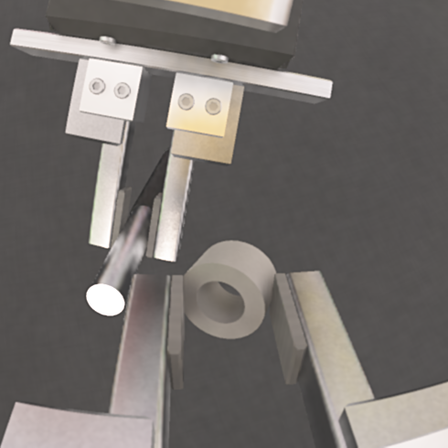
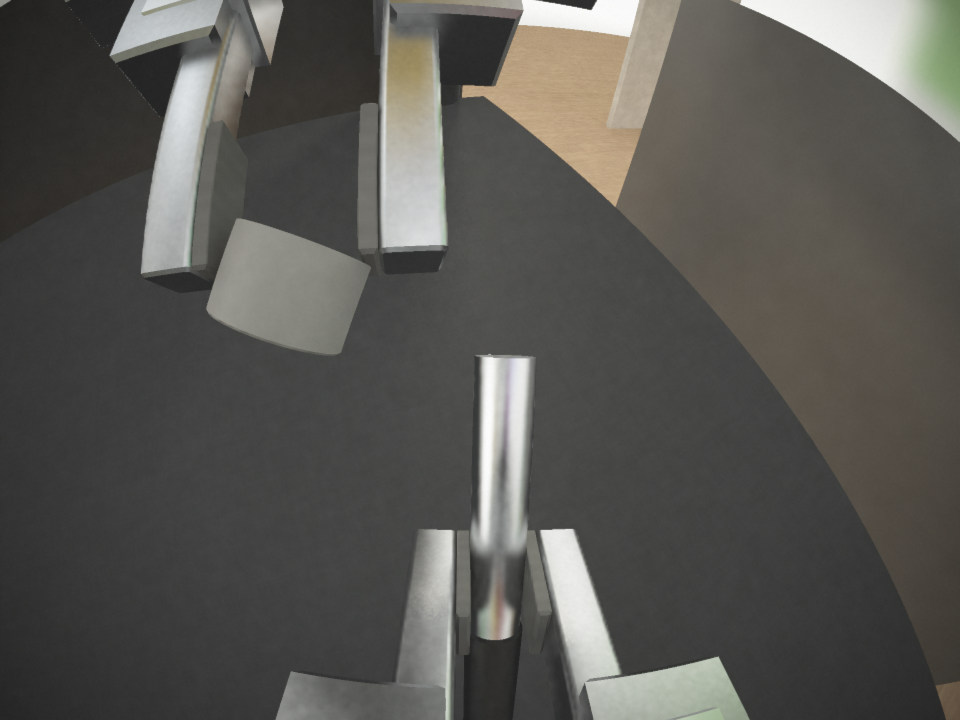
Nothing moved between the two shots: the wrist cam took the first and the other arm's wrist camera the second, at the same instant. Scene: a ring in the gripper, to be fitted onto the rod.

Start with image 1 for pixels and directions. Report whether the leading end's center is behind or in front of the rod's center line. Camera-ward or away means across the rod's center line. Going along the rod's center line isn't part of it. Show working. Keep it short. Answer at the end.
Image 1: leading end at x=237, y=276, rod at x=105, y=300
Image 2: leading end at x=273, y=330, rod at x=505, y=356
Let g be the gap along the axis, d the offset away from image 1's camera, and s the offset to the right in image 1
s ≈ 28.0 mm
In image 1 it looks -15.9 mm out along the axis: 0.66 g + 0.73 d - 0.16 s = -15.9
In image 2 it looks 2.2 mm out along the axis: 1.0 g + 0.05 d = 2.2
Solving: g = 3.1 mm, d = -18.5 mm
Final answer: In front
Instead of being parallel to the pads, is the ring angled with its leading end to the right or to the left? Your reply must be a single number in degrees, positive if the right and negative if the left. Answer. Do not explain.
23
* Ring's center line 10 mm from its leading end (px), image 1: x=221, y=300
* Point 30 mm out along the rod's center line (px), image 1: x=64, y=390
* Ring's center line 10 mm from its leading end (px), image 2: x=300, y=251
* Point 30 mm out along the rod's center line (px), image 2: x=510, y=166
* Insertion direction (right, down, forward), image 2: [-0.03, 1.00, 0.06]
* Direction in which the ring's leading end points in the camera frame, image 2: [-0.35, 0.93, 0.06]
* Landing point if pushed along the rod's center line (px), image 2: x=273, y=357
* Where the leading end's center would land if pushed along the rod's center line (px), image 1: x=237, y=268
